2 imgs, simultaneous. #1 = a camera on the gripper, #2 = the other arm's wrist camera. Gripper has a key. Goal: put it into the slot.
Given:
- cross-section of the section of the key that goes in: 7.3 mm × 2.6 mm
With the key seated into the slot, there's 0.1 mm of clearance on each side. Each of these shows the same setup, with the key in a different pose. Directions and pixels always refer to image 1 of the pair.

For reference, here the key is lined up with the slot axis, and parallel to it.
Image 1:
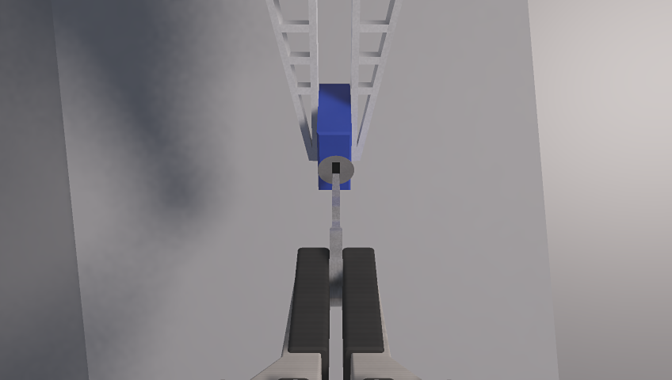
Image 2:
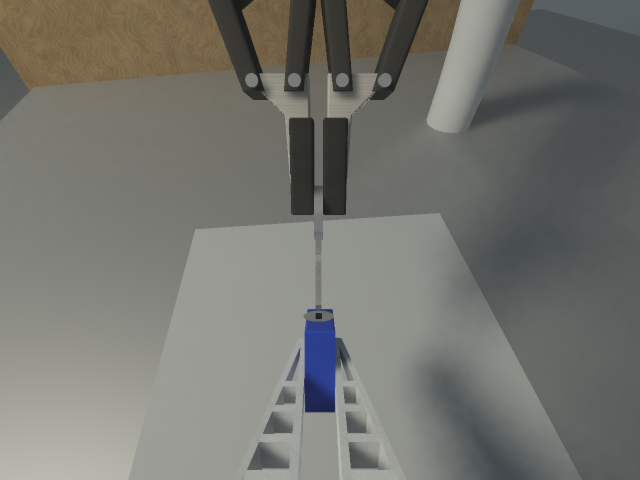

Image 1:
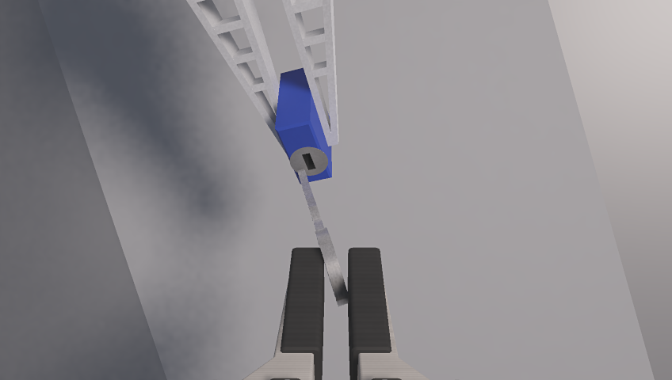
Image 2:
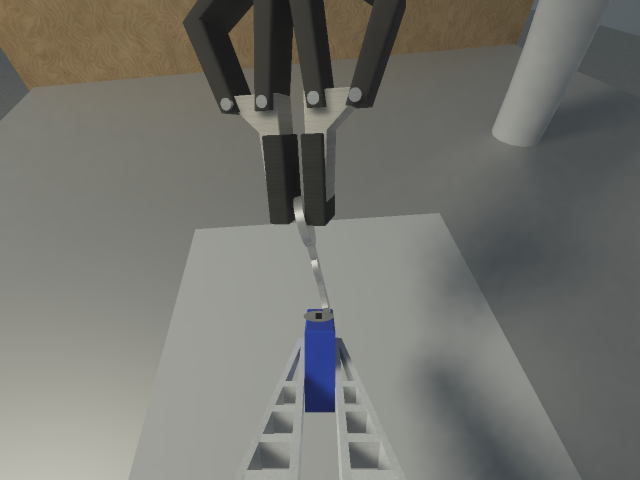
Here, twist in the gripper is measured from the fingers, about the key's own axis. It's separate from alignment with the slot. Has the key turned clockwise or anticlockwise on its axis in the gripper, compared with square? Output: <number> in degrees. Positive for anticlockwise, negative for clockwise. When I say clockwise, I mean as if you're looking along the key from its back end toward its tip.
9

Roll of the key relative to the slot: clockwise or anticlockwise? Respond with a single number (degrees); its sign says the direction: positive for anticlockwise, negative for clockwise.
-6

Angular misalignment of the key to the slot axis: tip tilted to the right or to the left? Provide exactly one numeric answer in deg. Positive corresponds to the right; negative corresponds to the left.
-14

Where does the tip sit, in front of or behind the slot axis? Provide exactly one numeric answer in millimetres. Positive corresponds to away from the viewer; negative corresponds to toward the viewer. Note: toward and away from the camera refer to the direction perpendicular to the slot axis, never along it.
4.6
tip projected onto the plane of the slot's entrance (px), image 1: (301, 170)
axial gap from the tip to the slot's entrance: 0.5 mm

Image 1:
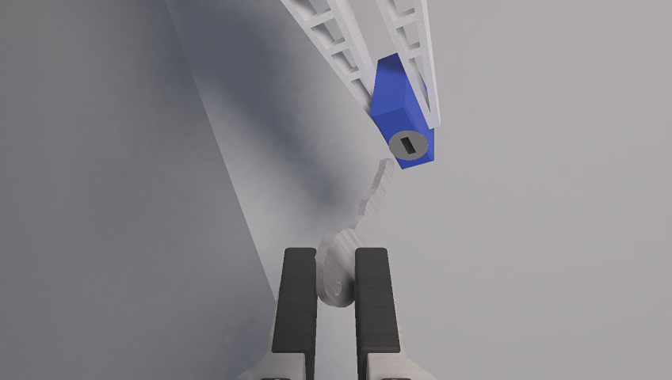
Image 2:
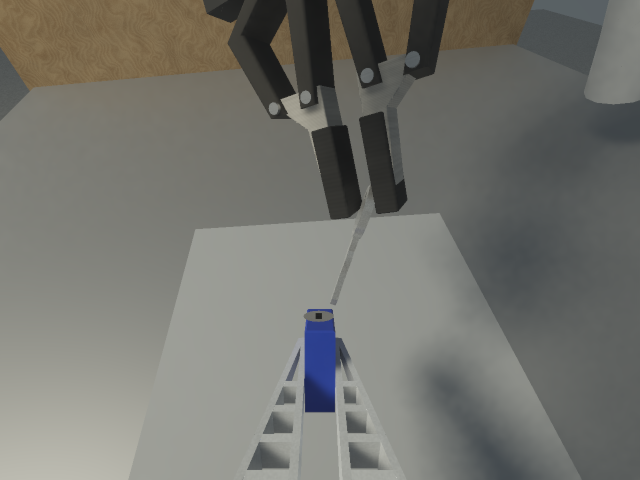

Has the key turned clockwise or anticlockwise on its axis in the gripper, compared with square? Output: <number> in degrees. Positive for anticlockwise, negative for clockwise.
28

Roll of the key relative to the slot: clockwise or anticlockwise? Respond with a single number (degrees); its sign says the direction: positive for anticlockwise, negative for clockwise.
-3

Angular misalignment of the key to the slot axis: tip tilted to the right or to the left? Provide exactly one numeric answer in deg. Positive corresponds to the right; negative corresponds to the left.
16

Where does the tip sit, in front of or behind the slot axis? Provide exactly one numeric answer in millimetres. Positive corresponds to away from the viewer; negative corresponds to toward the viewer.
2.0

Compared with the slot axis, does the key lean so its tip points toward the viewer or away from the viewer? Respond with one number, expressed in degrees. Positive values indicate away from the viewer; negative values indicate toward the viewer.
-10
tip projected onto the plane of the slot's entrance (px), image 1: (390, 149)
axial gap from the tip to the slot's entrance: 5.7 mm

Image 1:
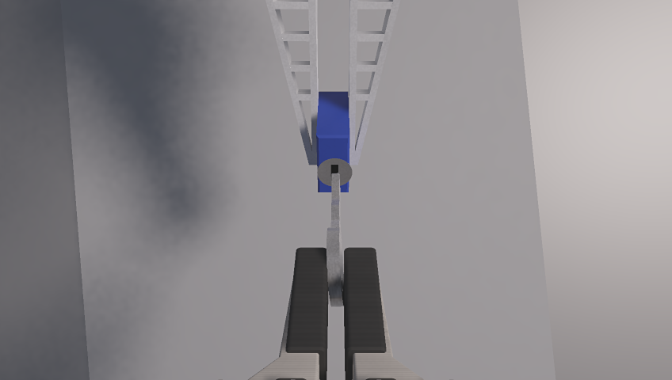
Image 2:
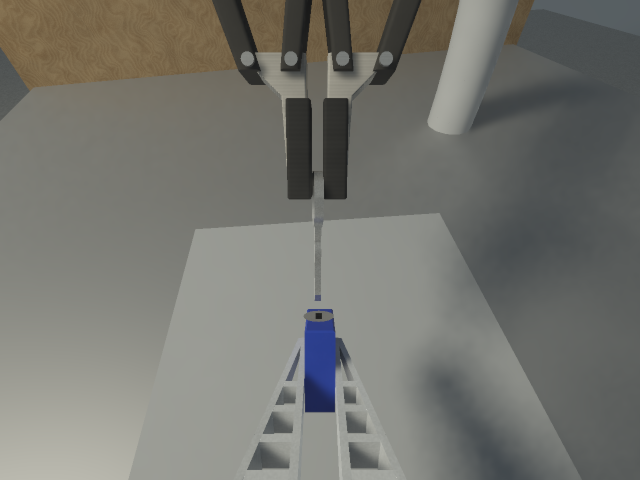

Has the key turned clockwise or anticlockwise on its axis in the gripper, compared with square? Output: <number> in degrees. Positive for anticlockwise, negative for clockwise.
4

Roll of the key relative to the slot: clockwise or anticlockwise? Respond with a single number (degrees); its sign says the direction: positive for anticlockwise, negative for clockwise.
4

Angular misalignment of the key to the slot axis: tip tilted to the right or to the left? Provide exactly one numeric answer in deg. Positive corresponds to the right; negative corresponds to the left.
0

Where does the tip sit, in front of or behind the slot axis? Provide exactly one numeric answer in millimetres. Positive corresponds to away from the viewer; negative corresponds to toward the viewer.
-5.3

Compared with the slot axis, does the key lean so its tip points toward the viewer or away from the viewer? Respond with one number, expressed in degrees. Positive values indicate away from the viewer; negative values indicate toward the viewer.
-3
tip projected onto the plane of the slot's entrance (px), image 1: (335, 161)
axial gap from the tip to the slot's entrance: 8.9 mm

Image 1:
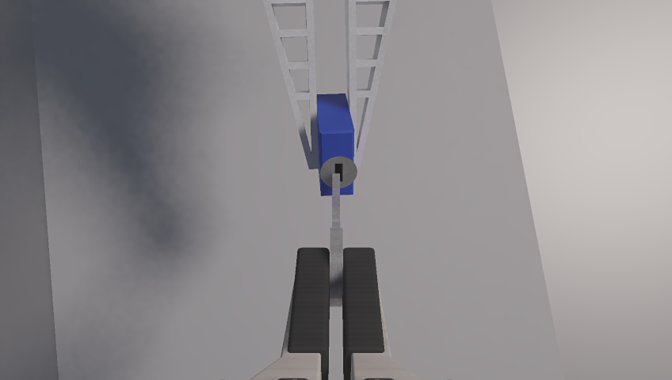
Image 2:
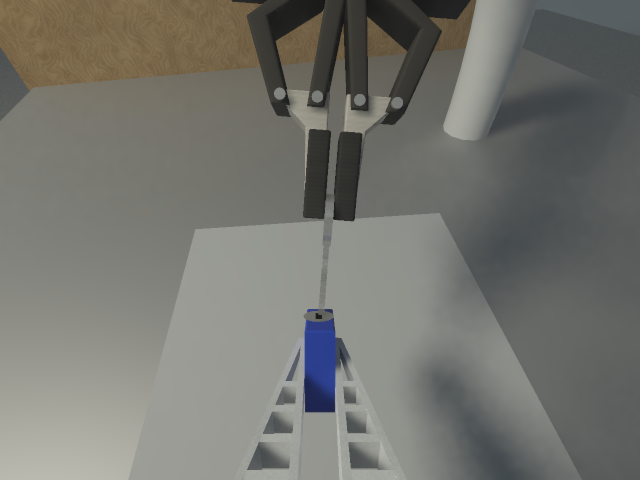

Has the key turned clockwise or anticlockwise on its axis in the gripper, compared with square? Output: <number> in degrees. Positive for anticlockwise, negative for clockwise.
-1

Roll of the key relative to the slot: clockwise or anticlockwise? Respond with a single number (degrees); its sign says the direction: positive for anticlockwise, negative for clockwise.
-1

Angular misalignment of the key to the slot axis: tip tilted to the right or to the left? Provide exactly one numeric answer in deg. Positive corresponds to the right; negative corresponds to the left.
5

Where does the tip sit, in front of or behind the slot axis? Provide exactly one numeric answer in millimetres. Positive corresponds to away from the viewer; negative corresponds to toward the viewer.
0.8

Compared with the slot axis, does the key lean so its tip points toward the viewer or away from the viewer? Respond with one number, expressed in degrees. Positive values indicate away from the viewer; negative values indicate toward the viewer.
-8
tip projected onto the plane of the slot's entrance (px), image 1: (335, 175)
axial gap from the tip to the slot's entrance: 0.4 mm
